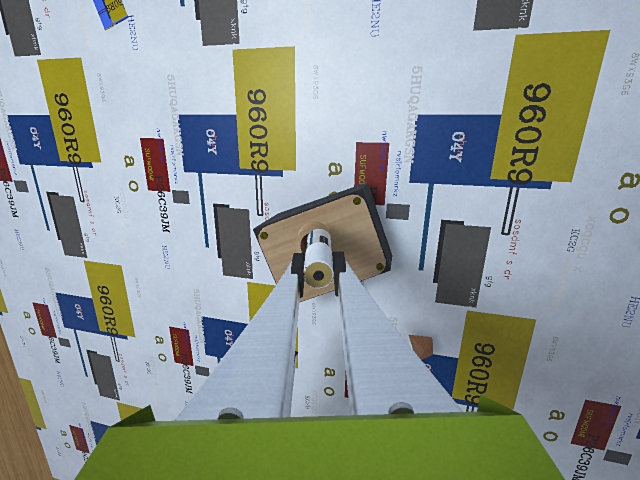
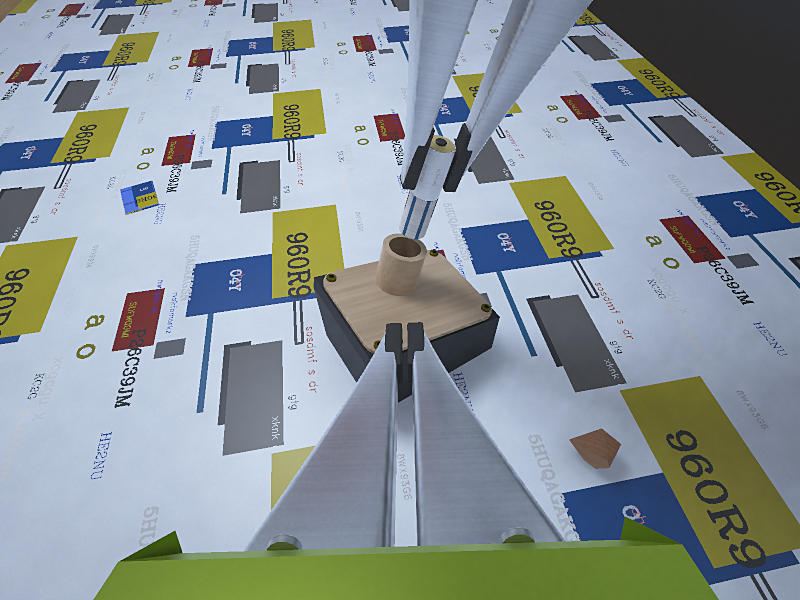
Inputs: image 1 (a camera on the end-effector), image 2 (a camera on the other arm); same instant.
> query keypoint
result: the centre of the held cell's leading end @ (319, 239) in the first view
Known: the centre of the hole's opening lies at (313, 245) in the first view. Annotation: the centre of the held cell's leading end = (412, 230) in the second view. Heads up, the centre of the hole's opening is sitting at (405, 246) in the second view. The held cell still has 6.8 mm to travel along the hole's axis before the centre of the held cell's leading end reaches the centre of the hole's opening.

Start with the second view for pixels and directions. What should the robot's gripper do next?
Tilt the held cell's rear end 2.4° to the left and 6.1° away from the viewer, pivoting on its tip. Move the held cell 1 mm to the left and 6 mm toward the viewer. Then slide it straight in.
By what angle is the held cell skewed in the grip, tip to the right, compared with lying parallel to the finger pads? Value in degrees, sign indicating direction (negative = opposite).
0.2
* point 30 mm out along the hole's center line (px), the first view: (312, 258)
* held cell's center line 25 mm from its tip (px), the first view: (318, 254)
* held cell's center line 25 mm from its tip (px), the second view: (425, 190)
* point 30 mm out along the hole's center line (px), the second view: (418, 196)
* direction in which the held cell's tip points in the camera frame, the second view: [-0.24, 0.62, 0.75]
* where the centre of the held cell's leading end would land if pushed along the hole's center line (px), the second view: (409, 240)
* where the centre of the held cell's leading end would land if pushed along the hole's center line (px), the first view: (319, 237)
